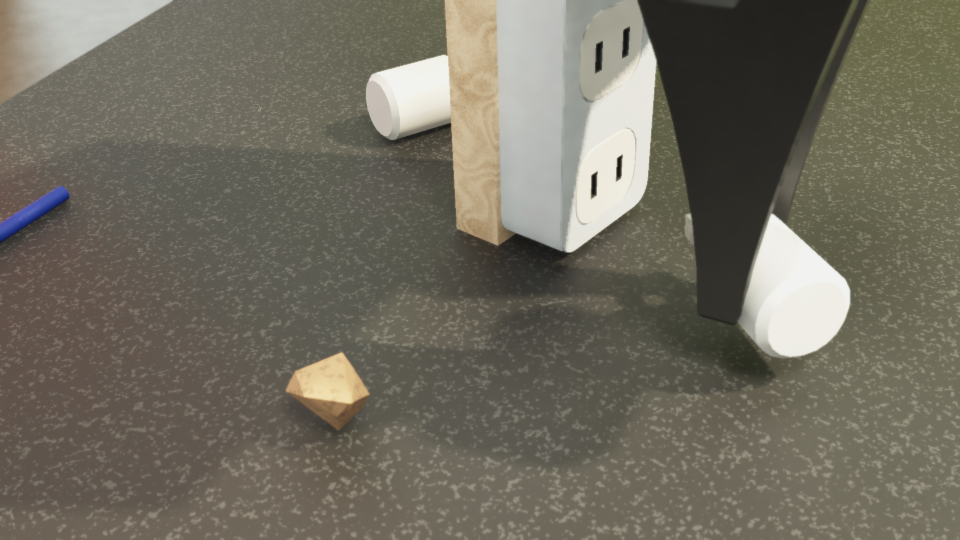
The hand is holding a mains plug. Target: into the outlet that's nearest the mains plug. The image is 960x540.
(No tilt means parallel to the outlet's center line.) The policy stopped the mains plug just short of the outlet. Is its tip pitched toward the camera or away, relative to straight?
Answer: Its tip is pitched away from the camera.
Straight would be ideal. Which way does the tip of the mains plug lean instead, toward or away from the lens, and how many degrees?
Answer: Away from the lens, 31°
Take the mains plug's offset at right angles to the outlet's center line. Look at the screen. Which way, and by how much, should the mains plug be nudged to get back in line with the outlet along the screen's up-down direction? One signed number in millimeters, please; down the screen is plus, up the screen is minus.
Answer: -1.9 mm
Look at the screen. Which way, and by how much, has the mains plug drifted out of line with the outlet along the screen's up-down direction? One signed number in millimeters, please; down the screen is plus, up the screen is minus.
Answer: +1.9 mm
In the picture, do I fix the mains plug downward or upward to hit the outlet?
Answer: Fix it upward in the picture.
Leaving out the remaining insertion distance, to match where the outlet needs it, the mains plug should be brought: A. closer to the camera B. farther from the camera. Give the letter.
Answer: B
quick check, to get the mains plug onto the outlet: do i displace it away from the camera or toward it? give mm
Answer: away from the camera, 3.2 mm
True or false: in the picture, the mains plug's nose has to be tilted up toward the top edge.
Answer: False
